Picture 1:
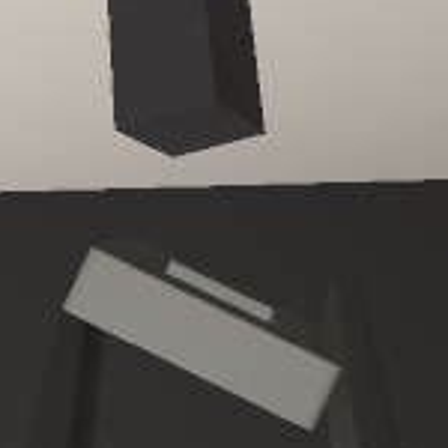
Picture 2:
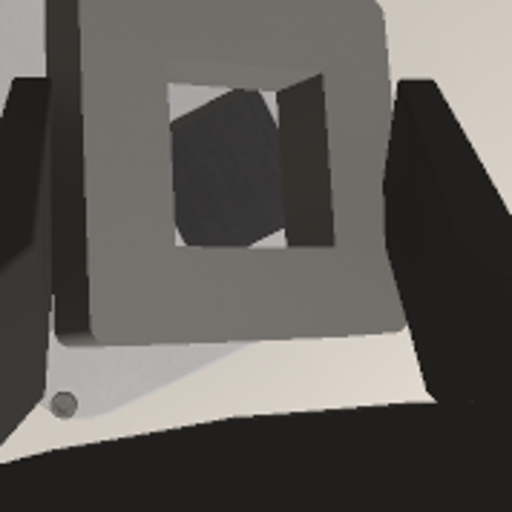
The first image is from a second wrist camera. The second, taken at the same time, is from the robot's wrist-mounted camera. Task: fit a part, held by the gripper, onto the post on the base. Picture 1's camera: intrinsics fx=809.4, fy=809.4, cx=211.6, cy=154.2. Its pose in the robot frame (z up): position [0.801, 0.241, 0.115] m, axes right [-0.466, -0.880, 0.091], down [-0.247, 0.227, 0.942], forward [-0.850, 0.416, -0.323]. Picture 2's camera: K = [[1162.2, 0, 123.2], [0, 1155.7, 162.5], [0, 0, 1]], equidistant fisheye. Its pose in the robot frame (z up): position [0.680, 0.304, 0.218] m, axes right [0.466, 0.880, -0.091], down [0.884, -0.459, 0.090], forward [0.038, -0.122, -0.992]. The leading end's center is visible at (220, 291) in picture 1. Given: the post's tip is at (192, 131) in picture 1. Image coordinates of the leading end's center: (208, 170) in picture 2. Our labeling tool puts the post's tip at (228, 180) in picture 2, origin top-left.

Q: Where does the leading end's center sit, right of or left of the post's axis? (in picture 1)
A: right
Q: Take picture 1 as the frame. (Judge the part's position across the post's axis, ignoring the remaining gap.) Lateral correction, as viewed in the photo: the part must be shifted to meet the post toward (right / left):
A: Left
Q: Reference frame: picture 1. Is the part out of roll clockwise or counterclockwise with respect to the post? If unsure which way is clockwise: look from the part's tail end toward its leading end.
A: clockwise
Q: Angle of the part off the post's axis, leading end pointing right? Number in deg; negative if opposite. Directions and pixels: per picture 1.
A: 30.6
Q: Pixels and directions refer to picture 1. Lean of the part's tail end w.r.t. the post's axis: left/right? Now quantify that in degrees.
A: 30.6° left
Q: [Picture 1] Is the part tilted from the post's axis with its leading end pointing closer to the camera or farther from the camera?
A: closer
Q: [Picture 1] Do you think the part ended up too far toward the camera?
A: No
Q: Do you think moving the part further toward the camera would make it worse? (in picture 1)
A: No
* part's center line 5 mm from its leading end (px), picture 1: (206, 320)
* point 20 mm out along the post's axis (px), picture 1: (203, 255)
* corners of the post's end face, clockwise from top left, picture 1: (114, 130), (215, 100), (265, 133), (172, 157)
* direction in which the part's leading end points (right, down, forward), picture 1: [0.43, -0.90, 0.04]
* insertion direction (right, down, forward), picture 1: [-0.09, -0.94, 0.32]
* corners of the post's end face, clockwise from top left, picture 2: (135, 151), (258, 88), (320, 209), (199, 271)
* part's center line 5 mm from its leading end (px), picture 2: (232, 162)
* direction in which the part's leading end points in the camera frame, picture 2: [-0.43, 0.18, 0.89]
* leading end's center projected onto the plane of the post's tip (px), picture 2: (211, 151)
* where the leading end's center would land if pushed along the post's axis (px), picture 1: (205, 138)
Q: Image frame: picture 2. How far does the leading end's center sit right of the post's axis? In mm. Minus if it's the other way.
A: -2.2
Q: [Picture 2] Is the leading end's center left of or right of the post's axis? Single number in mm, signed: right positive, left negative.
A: -2.2
